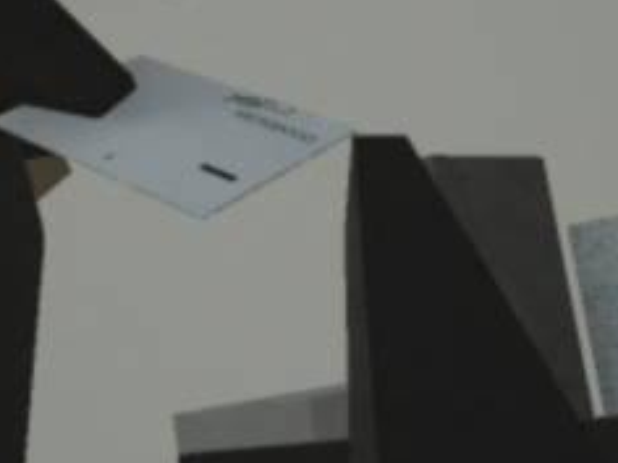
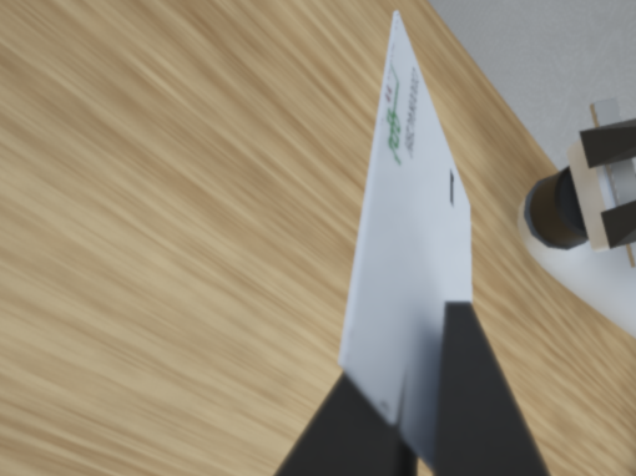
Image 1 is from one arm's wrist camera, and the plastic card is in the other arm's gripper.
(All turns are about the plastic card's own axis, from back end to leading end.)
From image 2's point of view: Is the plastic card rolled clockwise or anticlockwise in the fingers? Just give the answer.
Anticlockwise
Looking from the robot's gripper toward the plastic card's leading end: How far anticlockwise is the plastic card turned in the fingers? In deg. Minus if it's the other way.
15
